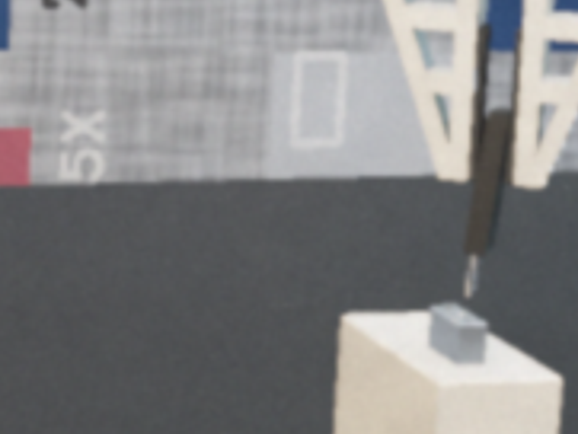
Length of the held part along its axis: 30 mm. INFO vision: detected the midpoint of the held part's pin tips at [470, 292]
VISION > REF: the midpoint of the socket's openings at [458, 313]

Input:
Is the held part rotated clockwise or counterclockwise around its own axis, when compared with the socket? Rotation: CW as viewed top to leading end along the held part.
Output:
Clockwise
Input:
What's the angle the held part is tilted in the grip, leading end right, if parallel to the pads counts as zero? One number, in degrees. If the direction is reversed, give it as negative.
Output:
-6
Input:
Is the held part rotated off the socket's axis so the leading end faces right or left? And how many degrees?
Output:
Left, 6°
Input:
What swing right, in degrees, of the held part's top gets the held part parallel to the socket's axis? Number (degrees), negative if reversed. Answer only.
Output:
-6
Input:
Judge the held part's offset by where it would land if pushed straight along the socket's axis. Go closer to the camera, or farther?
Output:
Closer.
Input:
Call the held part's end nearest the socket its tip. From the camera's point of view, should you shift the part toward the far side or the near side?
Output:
The near side
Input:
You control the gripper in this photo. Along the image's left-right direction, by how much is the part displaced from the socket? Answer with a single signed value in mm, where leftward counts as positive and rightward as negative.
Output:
-1.6 mm
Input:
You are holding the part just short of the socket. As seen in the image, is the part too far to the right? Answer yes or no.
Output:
Yes
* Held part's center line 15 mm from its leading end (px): [486, 200]
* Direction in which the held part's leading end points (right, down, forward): [-0.16, 0.97, 0.17]
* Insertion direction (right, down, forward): [-0.06, 0.98, 0.21]
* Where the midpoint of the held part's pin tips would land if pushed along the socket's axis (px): [469, 304]
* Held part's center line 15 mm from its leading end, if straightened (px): [477, 200]
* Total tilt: 6°
